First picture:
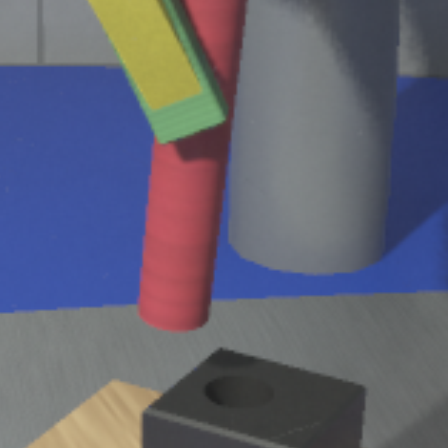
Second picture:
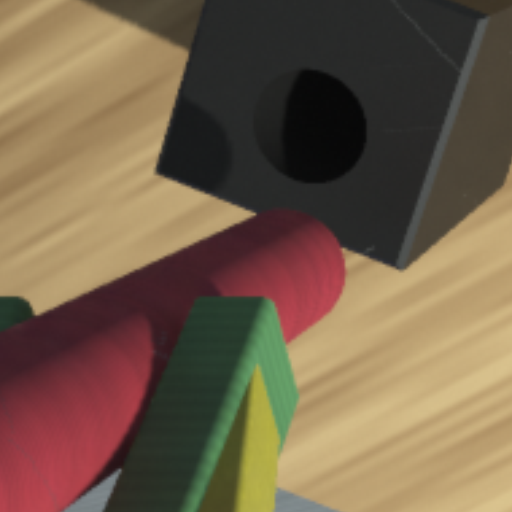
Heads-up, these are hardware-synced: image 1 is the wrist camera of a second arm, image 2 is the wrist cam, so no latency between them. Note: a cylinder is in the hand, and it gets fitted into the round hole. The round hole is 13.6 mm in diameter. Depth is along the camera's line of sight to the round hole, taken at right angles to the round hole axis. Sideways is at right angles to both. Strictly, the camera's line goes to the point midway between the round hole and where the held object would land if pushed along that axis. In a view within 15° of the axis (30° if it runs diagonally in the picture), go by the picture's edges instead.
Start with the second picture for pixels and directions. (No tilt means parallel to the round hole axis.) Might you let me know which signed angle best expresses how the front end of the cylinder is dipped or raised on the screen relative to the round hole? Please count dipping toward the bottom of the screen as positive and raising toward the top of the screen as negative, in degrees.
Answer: +2°

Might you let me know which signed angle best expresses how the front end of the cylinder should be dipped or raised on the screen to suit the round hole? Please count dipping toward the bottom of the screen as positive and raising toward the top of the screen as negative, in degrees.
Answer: -2°

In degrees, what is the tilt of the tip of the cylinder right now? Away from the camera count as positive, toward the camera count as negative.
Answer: +6°

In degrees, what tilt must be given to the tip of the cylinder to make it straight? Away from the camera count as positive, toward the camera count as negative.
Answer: -6°

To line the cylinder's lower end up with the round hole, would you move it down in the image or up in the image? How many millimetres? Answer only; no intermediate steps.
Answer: Up, 12 mm

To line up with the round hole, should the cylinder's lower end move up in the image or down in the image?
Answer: Up

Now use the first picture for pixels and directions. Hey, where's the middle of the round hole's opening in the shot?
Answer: [239, 391]

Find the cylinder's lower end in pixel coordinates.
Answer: [173, 313]

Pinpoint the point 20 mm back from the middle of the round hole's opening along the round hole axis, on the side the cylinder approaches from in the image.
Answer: [243, 296]

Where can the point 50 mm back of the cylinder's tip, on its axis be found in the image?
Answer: [200, 60]

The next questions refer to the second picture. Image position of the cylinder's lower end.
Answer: [284, 269]

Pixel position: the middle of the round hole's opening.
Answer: [310, 126]

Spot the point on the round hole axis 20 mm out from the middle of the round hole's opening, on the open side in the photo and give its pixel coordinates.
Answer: [241, 160]

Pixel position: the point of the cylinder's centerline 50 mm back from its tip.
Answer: [87, 386]

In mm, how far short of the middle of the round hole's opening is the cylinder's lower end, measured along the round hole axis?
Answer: 16 mm

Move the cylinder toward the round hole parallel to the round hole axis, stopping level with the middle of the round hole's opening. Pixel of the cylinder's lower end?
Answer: [337, 233]

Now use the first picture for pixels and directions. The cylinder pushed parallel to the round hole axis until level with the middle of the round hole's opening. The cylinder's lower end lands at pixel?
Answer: [171, 392]

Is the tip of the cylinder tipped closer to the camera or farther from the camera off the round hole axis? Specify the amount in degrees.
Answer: Farther, 5 degrees
